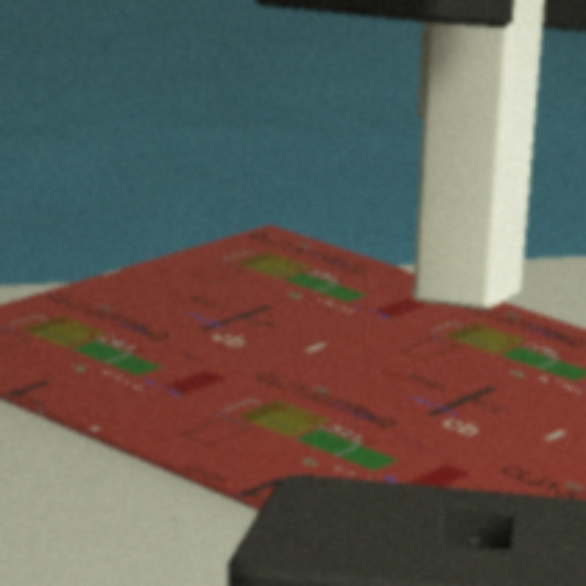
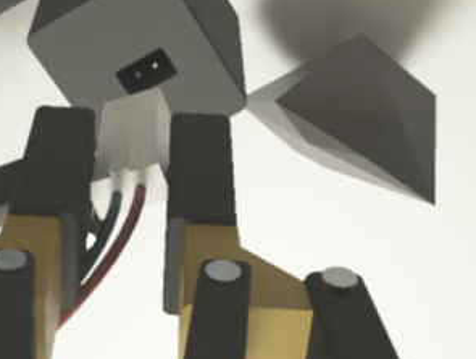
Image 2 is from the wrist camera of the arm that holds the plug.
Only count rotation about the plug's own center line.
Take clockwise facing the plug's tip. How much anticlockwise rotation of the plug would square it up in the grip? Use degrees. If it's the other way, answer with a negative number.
21.8

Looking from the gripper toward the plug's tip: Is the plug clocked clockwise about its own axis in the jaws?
No
